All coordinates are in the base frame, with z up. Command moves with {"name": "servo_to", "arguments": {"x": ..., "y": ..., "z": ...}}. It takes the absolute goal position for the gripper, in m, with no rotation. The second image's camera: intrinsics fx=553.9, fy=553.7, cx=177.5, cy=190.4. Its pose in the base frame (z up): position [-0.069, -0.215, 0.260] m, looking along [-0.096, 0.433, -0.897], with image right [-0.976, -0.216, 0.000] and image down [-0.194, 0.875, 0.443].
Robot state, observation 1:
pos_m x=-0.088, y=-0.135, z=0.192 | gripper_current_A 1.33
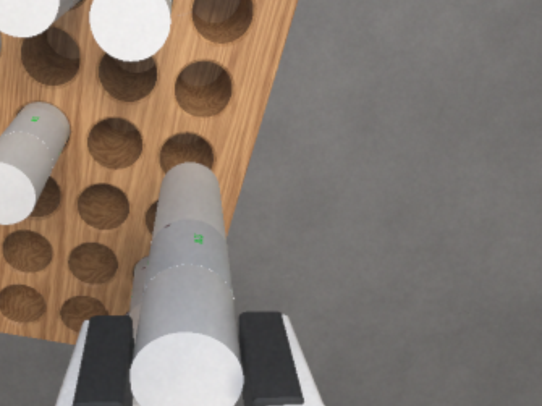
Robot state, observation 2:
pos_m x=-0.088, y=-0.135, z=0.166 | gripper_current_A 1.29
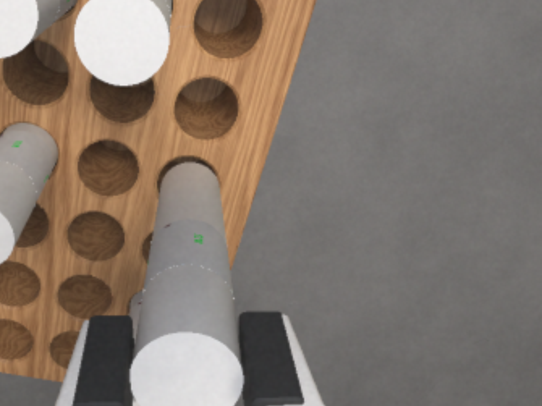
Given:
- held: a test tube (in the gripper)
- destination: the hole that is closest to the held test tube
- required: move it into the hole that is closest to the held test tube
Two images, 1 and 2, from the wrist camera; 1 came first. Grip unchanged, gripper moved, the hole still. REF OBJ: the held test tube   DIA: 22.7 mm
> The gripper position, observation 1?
x=-0.088, y=-0.135, z=0.192
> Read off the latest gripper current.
1.29 A
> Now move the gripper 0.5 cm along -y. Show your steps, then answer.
Now at x=-0.088, y=-0.135, z=0.166
Move by x=0.000, y=-0.005, z=0.000
x: -0.088 + 0.000 = -0.088
y: -0.135 - 0.005 = -0.140
z: 0.166 + 0.000 = 0.166
Final answer: {"name": "servo_to", "arguments": {"x": -0.088, "y": -0.140, "z": 0.166}}
